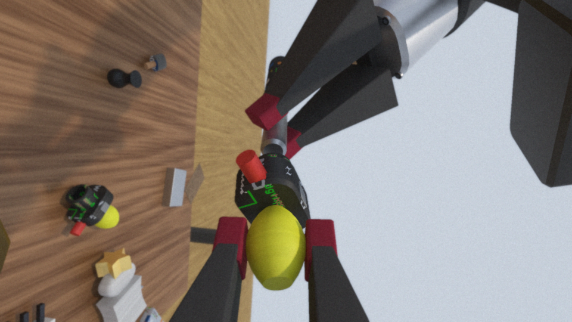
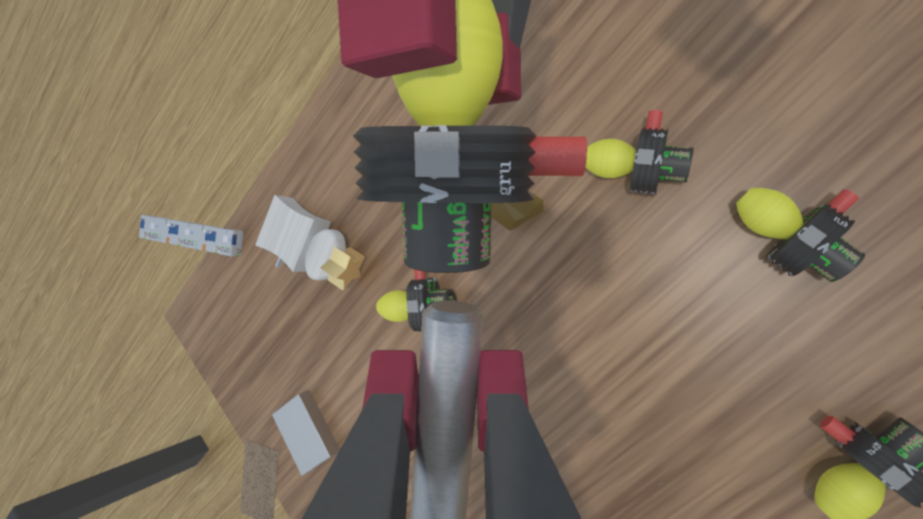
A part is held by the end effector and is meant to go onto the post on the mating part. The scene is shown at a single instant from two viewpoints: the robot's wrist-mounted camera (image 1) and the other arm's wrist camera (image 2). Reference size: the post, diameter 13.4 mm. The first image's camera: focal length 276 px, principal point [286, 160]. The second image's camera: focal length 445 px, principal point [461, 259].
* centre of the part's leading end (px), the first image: [272, 167]
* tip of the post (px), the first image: [273, 151]
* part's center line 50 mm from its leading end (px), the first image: [276, 264]
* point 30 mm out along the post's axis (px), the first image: [269, 194]
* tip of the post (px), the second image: [453, 306]
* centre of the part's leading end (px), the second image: [447, 262]
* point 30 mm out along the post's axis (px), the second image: [464, 166]
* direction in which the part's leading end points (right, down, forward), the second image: [0.00, 0.97, 0.23]
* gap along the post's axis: 9.5 mm
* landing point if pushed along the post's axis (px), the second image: [444, 304]
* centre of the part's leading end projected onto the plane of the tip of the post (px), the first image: [273, 155]
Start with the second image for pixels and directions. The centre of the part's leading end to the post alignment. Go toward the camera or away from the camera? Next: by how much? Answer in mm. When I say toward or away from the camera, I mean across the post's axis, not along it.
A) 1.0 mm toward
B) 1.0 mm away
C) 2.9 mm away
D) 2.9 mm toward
A
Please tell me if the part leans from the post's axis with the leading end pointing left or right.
right
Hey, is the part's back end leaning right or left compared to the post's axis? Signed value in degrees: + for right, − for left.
-4.3
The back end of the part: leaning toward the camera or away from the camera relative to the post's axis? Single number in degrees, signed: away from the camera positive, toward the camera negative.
-3.3
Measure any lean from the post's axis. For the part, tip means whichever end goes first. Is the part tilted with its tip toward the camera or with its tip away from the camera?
It's tilted 3.3° with its tip away from the camera.
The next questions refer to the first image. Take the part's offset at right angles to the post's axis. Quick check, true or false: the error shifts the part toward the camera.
False
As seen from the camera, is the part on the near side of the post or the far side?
far
